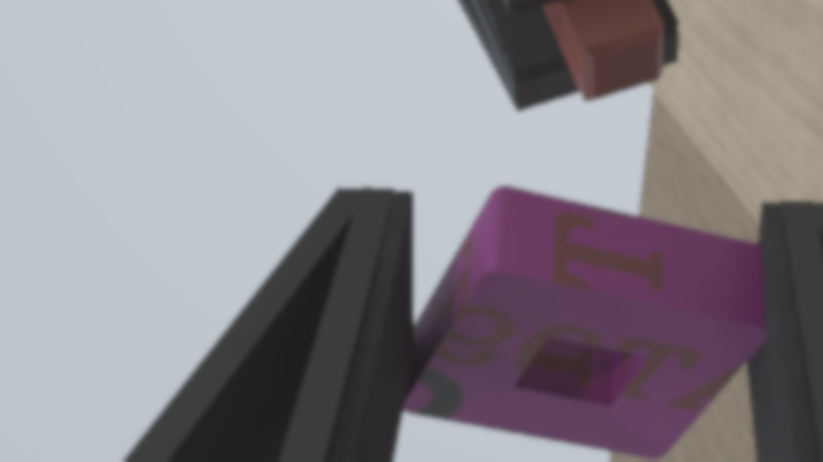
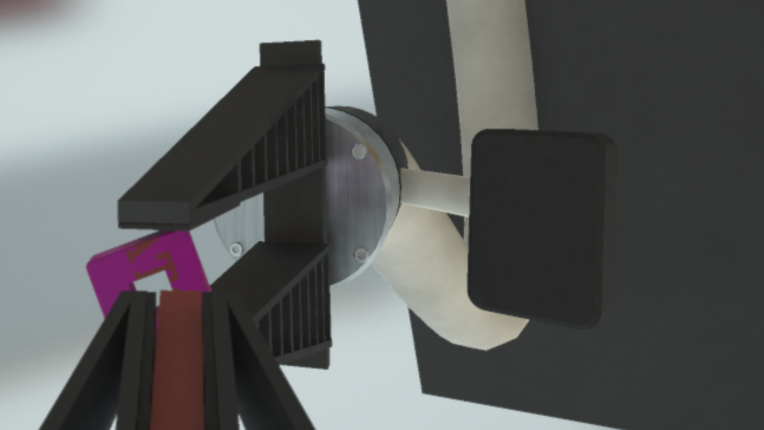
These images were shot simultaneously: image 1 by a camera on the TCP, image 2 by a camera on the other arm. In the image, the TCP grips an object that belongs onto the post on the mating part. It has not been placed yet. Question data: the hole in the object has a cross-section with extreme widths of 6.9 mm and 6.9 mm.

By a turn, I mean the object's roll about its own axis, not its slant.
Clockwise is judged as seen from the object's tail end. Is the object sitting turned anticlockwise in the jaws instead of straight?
no
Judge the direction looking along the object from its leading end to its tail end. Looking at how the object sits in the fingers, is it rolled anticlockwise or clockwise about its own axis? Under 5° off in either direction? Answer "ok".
anticlockwise
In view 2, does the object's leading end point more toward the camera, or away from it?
toward
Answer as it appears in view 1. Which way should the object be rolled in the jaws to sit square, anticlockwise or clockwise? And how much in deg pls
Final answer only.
anticlockwise, 19.0°
